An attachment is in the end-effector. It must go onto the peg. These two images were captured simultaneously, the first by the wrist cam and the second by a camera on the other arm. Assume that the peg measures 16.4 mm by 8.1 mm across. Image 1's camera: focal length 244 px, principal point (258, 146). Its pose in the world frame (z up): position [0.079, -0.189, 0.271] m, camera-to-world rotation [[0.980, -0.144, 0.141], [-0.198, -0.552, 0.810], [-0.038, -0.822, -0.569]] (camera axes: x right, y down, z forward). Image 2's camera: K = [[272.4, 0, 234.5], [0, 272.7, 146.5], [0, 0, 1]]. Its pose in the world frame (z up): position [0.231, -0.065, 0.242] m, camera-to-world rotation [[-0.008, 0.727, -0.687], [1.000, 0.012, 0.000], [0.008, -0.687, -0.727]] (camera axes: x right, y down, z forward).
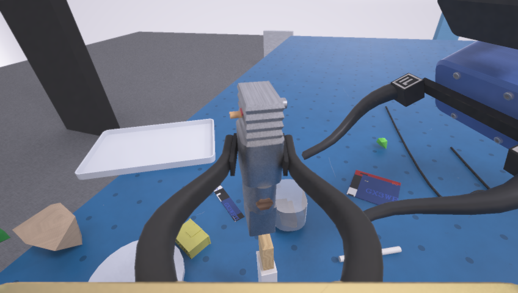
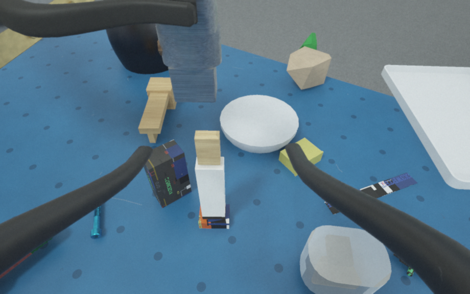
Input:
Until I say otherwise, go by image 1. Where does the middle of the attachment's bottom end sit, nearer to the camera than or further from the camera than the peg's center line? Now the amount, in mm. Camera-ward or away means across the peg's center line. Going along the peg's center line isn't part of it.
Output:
Nearer, 5 mm
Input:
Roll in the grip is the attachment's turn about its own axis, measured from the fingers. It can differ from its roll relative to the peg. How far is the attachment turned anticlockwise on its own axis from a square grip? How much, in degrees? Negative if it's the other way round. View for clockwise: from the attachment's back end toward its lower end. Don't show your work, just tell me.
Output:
11.2
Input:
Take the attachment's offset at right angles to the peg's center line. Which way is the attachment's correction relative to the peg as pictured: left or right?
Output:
Right
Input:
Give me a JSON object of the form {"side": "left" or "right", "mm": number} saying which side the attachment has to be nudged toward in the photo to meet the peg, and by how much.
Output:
{"side": "right", "mm": 4}
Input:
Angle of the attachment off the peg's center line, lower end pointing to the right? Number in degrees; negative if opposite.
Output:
-2.2
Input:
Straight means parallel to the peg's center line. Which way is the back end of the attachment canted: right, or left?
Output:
It's canted right.
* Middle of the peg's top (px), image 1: (265, 237)
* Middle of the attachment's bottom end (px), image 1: (258, 219)
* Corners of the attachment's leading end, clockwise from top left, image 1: (243, 206), (266, 203), (275, 232), (249, 237)
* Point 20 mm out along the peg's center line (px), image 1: (264, 219)
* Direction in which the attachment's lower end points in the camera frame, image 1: [0.00, 0.83, 0.56]
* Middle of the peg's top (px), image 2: (206, 132)
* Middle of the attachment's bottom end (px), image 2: (196, 94)
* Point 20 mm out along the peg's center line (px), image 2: (204, 109)
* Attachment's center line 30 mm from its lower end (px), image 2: (190, 48)
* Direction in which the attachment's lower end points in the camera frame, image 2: [-0.01, 0.66, 0.75]
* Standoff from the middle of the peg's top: 28 mm
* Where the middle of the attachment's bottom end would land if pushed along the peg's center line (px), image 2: (200, 127)
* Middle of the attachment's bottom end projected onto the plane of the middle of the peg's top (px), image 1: (260, 244)
